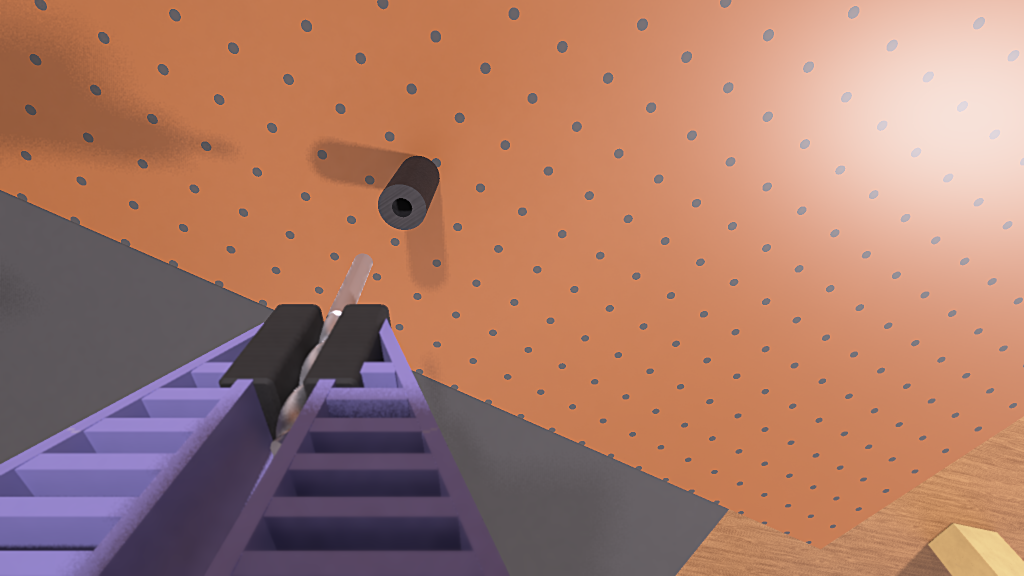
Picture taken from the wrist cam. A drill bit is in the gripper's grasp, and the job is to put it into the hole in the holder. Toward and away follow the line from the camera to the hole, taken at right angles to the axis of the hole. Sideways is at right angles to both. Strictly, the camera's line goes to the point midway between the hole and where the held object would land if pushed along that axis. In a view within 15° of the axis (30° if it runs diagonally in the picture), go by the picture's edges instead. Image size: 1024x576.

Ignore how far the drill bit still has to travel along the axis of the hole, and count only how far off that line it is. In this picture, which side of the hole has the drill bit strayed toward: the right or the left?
It has strayed toward the left.

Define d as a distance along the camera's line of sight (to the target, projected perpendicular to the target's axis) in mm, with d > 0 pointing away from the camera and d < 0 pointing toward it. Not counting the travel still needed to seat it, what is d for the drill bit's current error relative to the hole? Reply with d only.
3

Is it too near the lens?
No

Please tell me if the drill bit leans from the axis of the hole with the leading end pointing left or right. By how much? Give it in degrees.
3 degrees left

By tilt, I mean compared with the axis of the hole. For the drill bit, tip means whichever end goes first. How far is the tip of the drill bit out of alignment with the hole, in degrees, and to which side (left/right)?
3 degrees, left

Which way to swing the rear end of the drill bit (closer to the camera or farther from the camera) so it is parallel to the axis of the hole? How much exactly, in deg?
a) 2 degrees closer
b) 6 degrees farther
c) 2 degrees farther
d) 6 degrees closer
c

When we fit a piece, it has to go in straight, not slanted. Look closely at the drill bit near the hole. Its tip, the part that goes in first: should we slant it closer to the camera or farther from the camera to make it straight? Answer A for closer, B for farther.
A
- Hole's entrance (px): (402, 207)
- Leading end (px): (363, 260)
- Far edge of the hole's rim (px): (397, 215)
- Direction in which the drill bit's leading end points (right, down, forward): [-0.06, -0.50, 0.86]
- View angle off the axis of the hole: 24 degrees
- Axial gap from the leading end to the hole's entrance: 27 mm
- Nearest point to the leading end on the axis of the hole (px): (376, 255)
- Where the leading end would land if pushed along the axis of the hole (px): (392, 212)
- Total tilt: 4 degrees
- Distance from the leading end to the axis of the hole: 3 mm
